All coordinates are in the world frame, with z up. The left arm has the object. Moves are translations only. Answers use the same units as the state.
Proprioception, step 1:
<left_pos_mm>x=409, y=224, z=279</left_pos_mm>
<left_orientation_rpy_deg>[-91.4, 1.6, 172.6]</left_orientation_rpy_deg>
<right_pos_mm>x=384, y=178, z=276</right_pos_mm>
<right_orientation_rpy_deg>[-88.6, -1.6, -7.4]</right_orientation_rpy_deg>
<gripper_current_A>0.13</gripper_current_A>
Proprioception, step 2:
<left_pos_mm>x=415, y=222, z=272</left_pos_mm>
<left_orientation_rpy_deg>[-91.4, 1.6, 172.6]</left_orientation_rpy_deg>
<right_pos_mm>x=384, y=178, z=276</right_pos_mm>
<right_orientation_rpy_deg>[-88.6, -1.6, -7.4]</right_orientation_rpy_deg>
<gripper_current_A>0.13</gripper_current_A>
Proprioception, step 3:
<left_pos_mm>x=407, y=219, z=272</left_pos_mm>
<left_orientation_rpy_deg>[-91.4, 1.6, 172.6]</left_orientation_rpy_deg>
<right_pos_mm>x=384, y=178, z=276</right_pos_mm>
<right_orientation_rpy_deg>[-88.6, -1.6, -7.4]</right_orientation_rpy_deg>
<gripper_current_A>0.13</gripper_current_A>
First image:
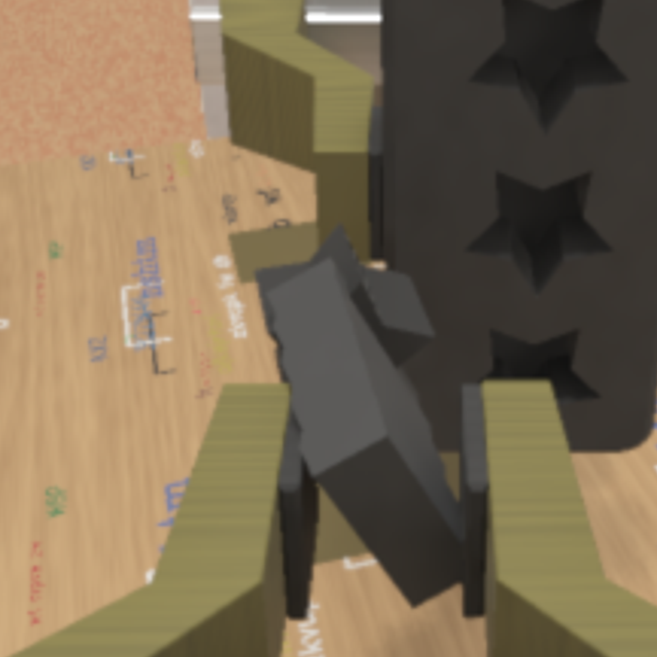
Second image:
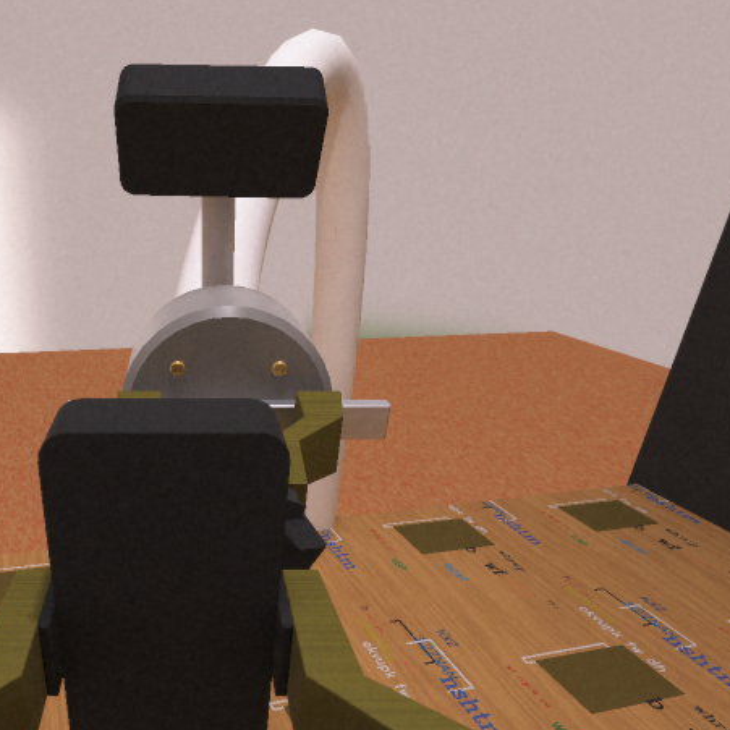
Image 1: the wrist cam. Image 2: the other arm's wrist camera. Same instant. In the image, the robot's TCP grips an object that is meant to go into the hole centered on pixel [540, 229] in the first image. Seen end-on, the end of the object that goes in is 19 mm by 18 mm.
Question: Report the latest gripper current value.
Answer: 0.13 A
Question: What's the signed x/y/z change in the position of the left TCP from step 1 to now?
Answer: x=-2, y=-5, z=-7
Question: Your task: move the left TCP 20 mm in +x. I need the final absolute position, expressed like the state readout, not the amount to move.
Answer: x=427, y=219, z=272
